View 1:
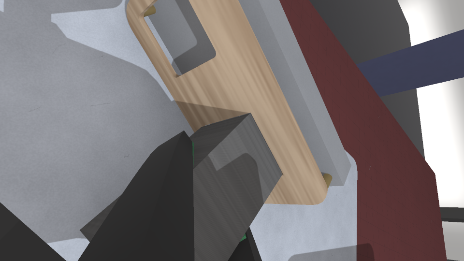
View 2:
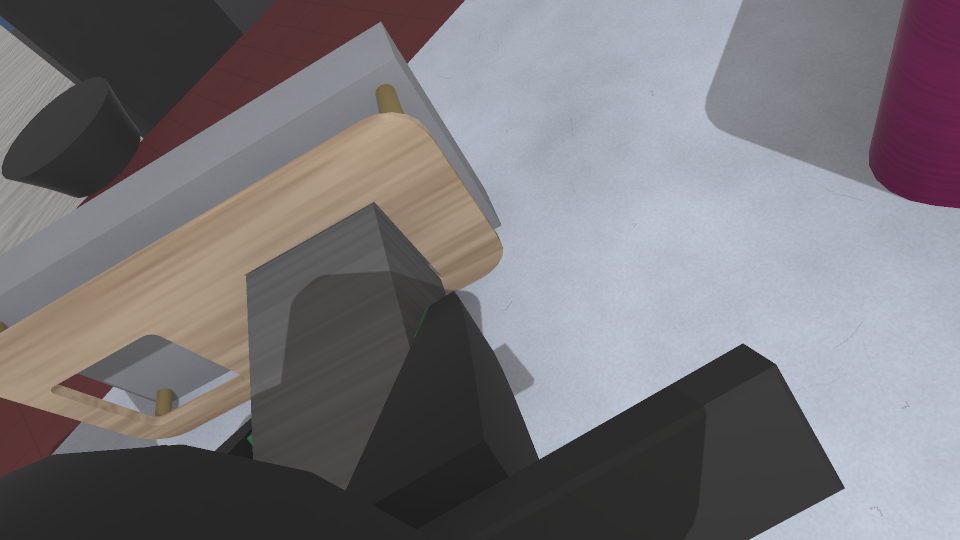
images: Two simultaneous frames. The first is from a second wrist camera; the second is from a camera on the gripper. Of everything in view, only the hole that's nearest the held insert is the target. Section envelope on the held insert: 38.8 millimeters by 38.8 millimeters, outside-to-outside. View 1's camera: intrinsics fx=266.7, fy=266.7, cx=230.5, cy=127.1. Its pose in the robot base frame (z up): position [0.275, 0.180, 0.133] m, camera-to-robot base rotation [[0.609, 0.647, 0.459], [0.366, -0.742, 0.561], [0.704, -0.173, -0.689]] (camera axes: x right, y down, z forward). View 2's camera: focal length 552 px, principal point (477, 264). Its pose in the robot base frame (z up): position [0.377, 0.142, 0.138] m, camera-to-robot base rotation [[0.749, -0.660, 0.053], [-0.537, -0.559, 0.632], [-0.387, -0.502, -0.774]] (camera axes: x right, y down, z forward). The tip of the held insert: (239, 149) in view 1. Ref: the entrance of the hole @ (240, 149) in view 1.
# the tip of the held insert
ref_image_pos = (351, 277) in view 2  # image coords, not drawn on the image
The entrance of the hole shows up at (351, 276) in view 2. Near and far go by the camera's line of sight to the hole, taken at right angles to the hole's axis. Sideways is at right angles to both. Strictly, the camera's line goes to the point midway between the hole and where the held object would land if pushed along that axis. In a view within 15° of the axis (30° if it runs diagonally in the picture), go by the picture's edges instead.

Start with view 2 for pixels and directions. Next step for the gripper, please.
It's lined up and straight, so guide it straight in.
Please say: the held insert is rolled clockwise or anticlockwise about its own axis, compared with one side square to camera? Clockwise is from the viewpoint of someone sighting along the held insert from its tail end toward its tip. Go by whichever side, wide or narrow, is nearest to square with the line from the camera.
Anticlockwise
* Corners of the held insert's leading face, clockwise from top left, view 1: (201, 126), (250, 113), (282, 174), (231, 177)
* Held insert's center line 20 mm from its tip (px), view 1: (220, 171)
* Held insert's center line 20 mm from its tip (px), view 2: (362, 335)
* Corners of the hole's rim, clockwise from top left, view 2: (244, 274), (374, 201), (443, 278), (334, 336)
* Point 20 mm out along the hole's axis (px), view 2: (363, 334)
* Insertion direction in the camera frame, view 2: [-0.29, -0.73, 0.62]
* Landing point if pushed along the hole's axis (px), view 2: (351, 277)
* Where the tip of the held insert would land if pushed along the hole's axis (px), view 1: (239, 149)
